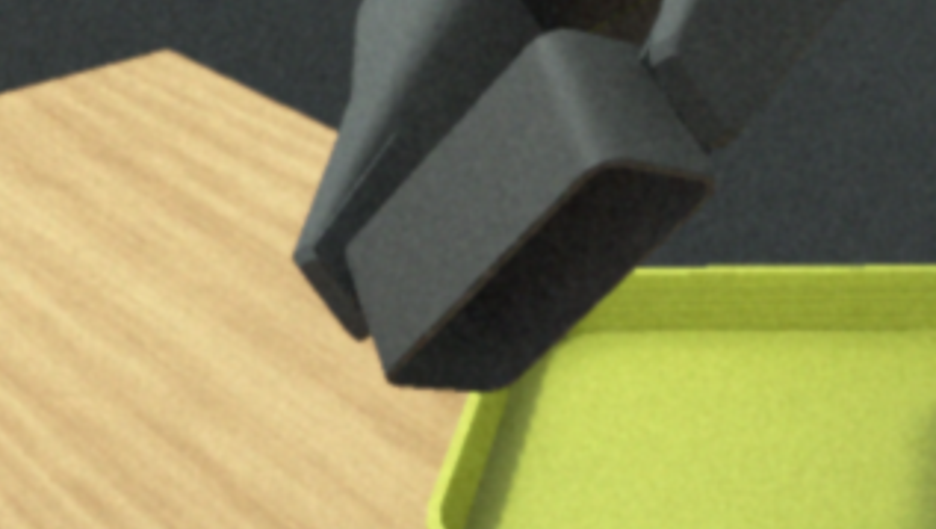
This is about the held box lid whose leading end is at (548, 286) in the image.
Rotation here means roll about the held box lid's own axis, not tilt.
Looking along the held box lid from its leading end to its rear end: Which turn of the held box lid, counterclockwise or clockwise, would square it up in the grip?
Clockwise
